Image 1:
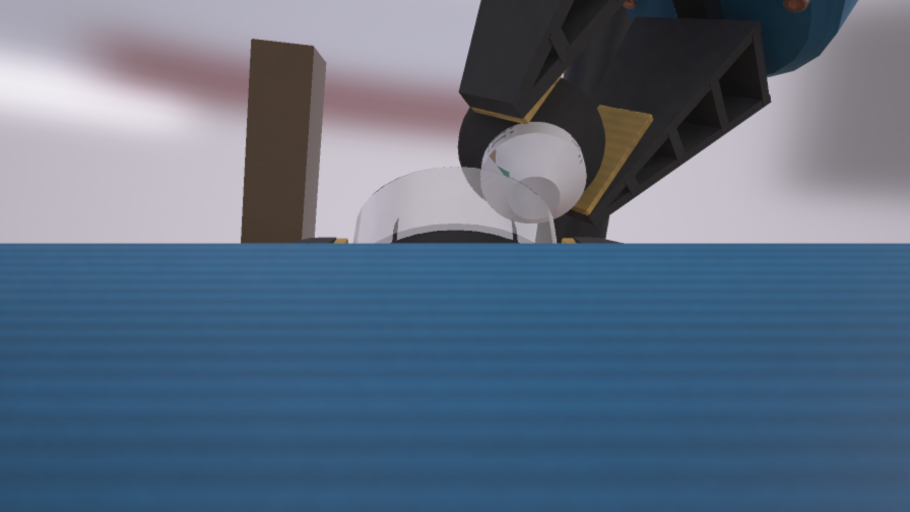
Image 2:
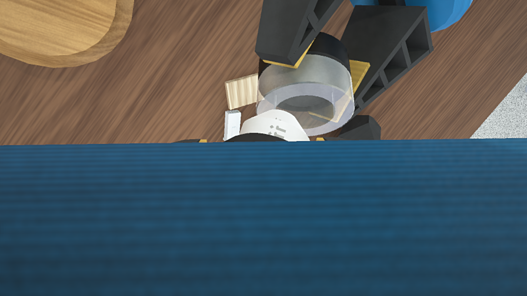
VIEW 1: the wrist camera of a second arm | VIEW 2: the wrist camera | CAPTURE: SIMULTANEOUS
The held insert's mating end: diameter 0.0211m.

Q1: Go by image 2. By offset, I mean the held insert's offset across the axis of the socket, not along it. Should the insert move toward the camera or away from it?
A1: away
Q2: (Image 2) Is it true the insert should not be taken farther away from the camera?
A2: No
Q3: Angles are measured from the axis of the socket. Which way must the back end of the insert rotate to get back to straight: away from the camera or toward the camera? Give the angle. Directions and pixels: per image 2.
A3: Toward the camera, 2.4°
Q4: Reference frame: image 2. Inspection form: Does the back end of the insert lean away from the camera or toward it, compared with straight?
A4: The back end leans 2.4° away from the camera.
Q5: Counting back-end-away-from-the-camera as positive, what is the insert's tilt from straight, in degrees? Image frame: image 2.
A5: 2.4 degrees
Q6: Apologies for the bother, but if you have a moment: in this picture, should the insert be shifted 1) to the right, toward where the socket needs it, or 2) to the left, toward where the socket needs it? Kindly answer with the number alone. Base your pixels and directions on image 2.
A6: 1
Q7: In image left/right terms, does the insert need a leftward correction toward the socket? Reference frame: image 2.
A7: No
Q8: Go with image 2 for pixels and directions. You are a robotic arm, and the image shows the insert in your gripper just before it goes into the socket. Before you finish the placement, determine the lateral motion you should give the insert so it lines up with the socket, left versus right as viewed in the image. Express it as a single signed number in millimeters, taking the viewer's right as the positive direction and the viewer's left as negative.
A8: +7.7 mm
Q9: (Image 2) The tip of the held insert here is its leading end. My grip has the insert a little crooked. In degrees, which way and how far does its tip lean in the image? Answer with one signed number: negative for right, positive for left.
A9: -14.2°
